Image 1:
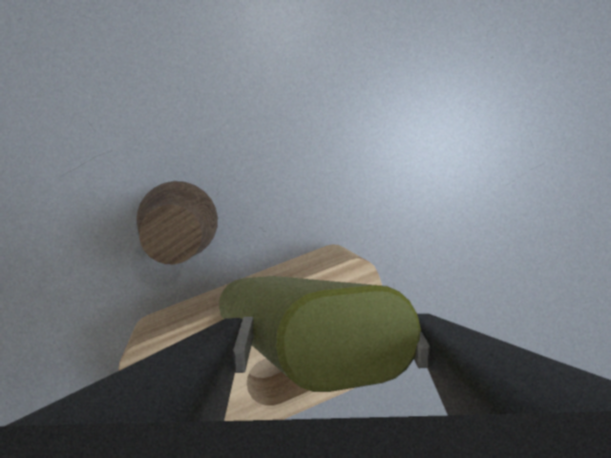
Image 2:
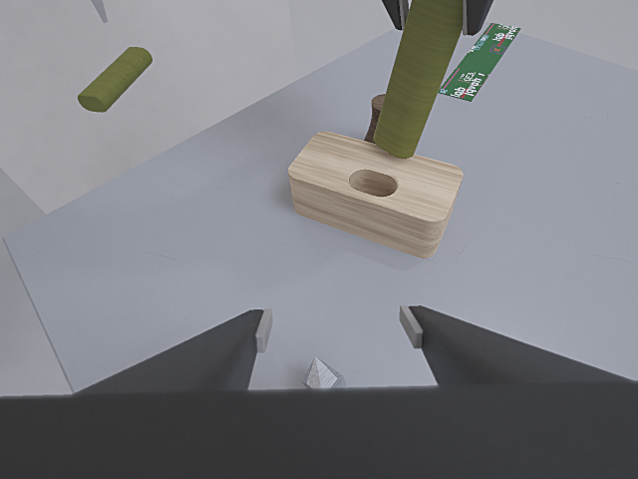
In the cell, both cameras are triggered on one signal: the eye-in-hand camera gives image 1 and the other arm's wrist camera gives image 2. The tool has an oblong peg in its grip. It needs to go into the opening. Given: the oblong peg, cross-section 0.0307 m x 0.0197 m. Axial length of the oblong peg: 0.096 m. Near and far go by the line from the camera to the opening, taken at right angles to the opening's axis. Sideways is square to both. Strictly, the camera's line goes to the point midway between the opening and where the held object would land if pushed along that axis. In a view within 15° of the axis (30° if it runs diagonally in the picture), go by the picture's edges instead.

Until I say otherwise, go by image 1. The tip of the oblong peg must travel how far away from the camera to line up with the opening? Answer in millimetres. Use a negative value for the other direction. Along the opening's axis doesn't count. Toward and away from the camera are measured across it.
34.0
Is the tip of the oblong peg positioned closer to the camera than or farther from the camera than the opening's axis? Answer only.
closer
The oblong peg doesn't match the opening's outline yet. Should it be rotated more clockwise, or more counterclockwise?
It should be rotated more counterclockwise.
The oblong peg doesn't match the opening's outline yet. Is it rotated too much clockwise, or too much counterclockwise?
It's rotated too much clockwise.
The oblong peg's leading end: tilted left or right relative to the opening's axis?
left
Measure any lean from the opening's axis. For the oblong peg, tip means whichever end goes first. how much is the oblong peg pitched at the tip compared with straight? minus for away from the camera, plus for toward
-9°
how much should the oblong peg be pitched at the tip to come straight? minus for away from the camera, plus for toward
+9°
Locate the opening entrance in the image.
x=285, y=377
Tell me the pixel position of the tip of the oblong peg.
x=258, y=302
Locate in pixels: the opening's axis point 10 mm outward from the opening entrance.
x=289, y=388
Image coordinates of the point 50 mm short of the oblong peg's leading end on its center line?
x=292, y=315
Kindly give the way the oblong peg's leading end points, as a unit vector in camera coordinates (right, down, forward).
[-0.29, 0.07, 0.95]
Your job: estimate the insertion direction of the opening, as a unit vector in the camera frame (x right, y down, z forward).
[-0.21, -0.12, 0.97]
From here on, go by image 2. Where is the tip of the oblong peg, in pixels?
x=393, y=146
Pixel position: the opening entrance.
x=372, y=181
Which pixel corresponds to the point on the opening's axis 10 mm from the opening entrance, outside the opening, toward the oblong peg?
x=373, y=169
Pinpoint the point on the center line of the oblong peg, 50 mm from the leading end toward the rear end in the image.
x=417, y=74
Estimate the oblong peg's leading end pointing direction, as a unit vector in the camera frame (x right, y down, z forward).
[-0.13, 0.65, 0.75]
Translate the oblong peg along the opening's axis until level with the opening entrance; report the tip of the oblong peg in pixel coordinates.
x=392, y=149
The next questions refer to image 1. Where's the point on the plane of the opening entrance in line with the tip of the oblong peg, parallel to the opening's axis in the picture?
x=257, y=300
